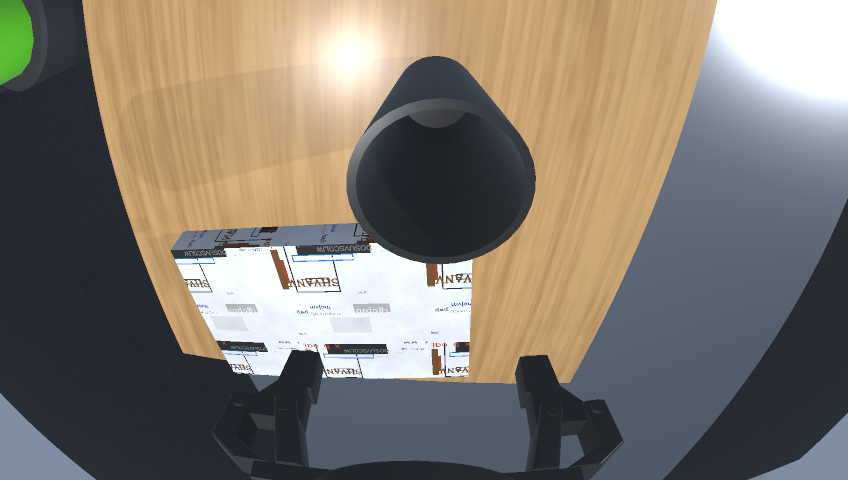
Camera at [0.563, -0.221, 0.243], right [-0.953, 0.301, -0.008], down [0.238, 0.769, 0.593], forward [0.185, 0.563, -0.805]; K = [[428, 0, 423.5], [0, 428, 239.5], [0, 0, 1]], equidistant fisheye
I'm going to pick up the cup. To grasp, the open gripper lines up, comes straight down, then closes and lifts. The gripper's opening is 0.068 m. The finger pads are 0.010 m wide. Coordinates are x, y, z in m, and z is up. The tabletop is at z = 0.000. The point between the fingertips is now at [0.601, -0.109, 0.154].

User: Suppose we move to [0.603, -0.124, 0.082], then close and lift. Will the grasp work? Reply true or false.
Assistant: false
